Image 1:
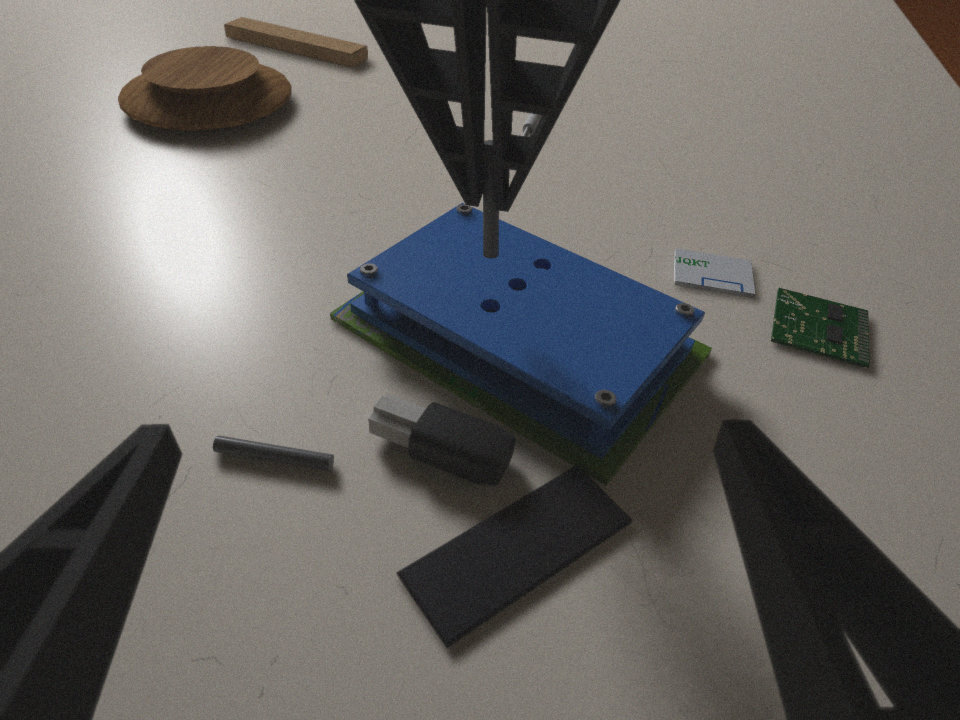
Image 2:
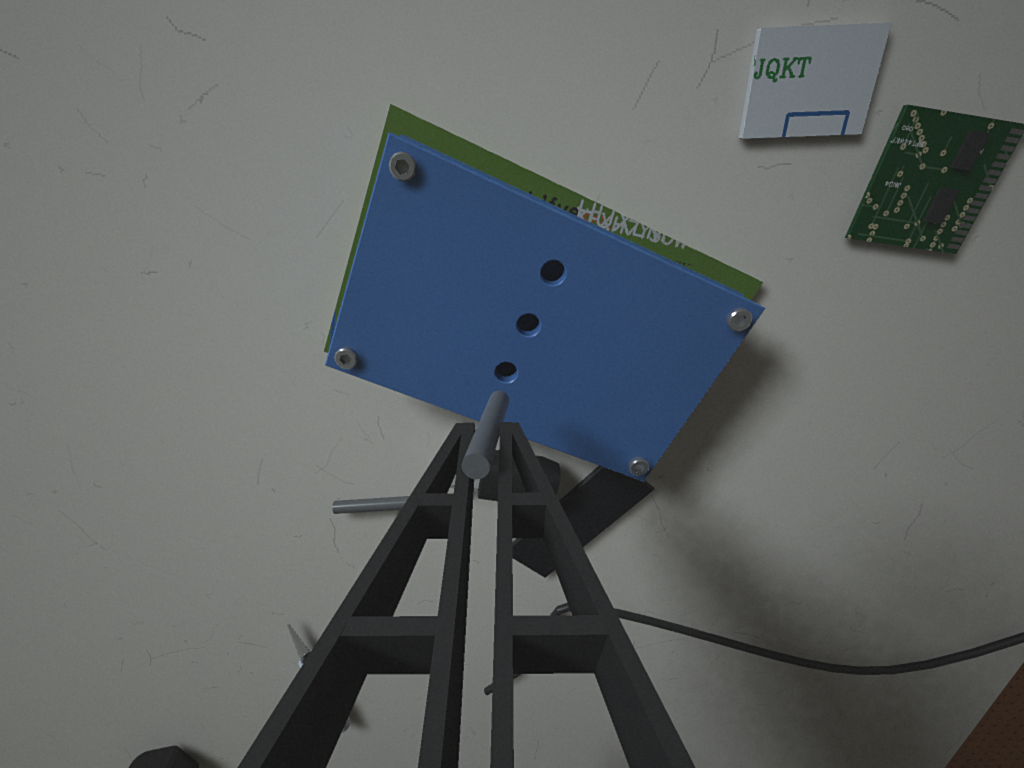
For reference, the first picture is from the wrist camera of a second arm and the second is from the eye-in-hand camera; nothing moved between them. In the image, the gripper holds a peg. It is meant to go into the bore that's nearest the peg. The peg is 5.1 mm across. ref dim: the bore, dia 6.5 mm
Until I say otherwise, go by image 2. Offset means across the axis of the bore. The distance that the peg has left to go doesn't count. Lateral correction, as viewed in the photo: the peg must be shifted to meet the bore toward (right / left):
Right
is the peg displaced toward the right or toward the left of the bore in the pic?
toward the left
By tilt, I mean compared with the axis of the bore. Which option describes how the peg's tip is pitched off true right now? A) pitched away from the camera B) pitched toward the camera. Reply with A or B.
A
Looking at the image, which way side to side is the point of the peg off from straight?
Right
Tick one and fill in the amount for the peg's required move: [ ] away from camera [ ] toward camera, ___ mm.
Away from camera, 1.4 mm
